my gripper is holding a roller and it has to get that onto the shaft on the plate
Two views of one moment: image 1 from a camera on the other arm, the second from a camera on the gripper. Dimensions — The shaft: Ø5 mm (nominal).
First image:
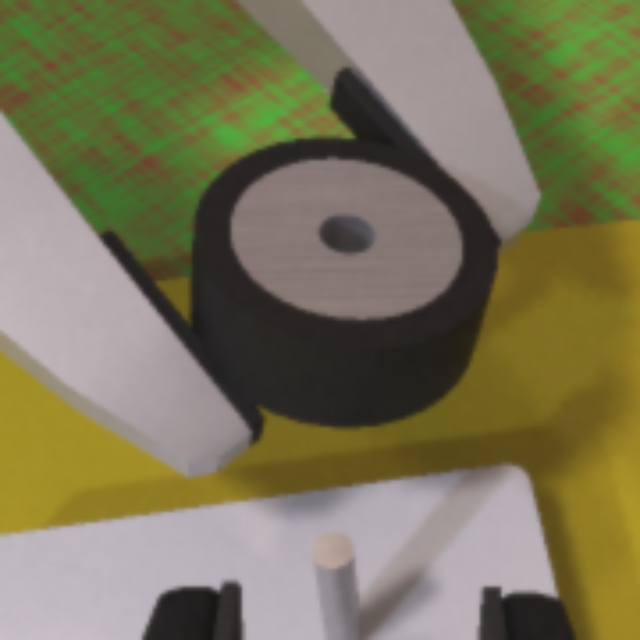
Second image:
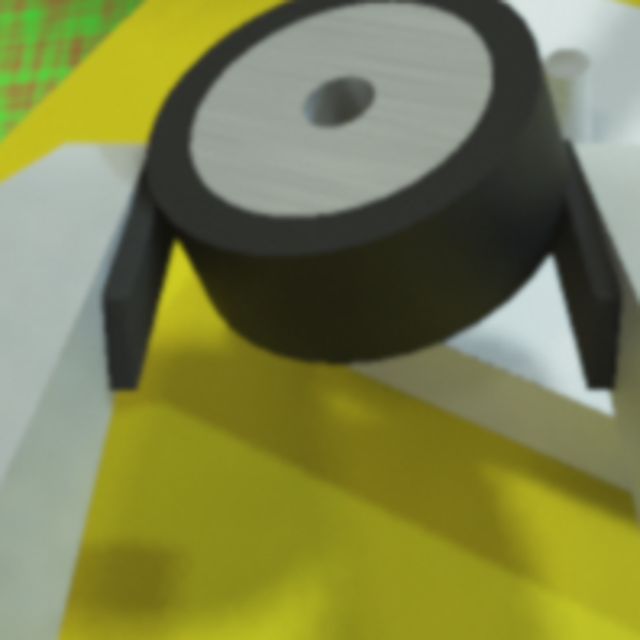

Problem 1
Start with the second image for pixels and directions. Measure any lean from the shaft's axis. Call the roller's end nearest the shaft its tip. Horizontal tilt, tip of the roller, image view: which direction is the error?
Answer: Right
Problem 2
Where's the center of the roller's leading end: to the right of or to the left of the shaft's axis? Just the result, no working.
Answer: left
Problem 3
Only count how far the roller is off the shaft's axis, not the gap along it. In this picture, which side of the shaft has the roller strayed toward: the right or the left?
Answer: It has strayed toward the left.
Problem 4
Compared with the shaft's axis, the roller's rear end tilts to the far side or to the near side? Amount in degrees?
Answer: far side, 3.4°
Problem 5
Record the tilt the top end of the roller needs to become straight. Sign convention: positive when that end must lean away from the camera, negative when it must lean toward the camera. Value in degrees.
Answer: -3.4°
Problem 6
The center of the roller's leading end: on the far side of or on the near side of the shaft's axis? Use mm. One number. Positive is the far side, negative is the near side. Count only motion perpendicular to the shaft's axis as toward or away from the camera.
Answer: -25
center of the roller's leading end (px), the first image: [333, 319]
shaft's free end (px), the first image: [332, 550]
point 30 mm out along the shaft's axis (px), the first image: [313, 400]
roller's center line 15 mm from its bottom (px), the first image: [347, 235]
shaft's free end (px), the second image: [567, 63]
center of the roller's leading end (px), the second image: [383, 216]
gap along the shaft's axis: 4 mm
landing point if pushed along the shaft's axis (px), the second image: [388, 246]
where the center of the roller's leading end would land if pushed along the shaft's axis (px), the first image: [335, 340]
